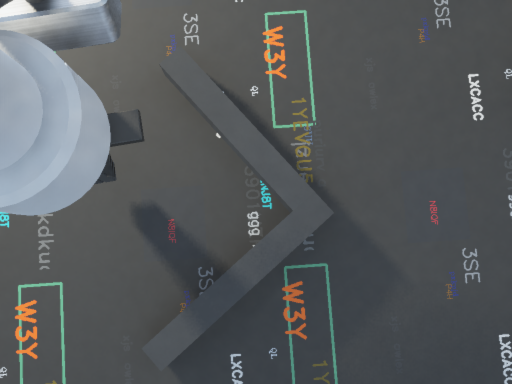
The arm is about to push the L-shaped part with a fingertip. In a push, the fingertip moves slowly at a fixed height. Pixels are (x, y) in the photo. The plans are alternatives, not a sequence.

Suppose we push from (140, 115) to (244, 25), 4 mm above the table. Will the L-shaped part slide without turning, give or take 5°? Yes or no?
No

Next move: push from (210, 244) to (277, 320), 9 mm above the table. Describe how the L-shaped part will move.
It slides, and turns counterclockwise by about 15° (seen from above).

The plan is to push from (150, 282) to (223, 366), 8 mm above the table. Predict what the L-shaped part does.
It slides, and turns counterclockwise by about 25° (seen from above).

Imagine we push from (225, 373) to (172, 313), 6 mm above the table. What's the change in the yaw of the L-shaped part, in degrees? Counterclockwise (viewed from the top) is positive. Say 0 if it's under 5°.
-15

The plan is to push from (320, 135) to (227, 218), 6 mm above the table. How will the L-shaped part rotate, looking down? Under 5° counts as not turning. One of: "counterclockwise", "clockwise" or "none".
none

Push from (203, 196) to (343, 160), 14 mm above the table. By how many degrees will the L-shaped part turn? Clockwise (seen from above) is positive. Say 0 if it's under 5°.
19

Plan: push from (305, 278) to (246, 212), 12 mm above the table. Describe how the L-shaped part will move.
It slides along with almost no turn.

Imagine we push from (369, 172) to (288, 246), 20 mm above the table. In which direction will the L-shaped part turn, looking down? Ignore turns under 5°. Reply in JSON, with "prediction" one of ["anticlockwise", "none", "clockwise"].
{"prediction": "clockwise"}

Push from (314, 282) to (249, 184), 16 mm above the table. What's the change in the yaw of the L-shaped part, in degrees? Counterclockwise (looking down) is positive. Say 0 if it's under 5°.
10

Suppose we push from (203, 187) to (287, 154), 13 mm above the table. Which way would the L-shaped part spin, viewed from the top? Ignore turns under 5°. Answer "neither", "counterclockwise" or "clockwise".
clockwise
